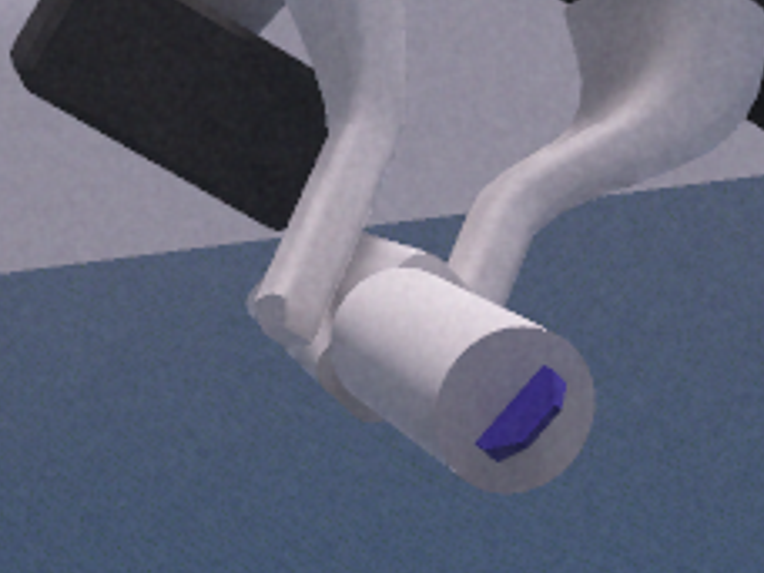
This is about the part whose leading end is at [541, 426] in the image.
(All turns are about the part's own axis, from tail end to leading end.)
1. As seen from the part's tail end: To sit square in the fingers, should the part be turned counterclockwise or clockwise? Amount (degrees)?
Clockwise, 13°
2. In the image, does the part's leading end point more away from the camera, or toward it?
Toward
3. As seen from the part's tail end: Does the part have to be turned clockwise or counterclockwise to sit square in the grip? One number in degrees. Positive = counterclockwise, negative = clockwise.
-13
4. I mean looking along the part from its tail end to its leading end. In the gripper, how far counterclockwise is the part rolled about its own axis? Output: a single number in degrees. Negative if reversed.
13
